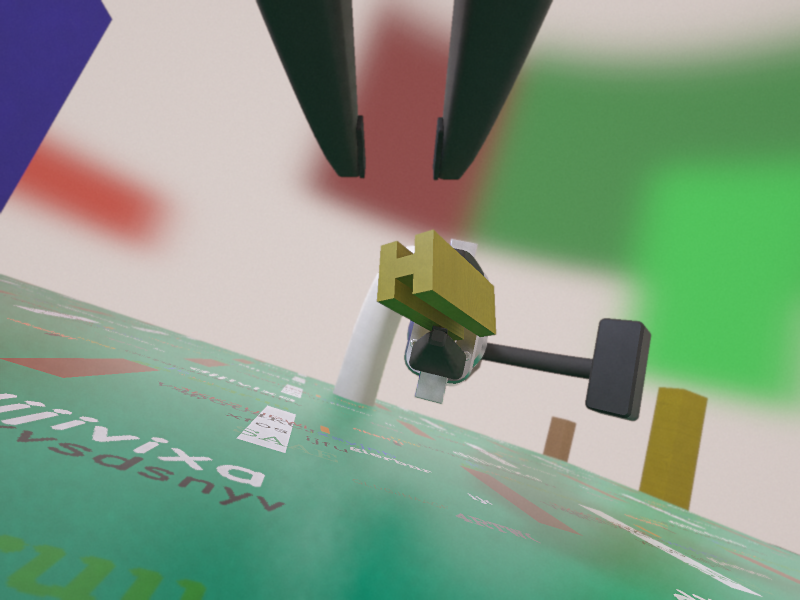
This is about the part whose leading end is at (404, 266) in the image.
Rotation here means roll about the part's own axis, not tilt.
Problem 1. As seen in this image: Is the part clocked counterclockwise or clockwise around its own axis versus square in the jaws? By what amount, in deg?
counterclockwise, 15°

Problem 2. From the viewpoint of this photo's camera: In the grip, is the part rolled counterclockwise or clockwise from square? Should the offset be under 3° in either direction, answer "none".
counterclockwise

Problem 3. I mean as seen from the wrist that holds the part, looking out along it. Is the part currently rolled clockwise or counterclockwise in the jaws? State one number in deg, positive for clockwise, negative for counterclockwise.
15
